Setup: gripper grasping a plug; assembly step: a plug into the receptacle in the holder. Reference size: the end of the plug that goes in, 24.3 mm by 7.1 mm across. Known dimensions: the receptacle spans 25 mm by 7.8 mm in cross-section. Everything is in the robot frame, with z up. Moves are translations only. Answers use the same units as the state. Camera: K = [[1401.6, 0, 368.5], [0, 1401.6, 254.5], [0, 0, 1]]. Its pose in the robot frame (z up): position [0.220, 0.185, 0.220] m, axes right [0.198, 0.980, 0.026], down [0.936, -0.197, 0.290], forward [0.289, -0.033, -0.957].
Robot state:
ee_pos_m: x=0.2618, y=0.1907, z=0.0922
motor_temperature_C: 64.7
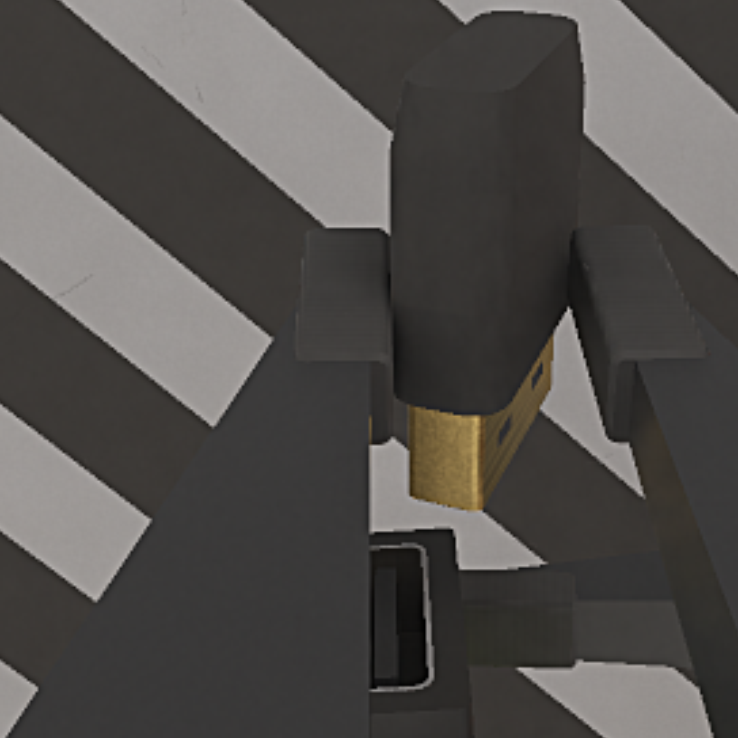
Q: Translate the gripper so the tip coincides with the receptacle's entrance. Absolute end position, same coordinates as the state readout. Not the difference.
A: x=0.2763, y=0.1779, z=0.0957
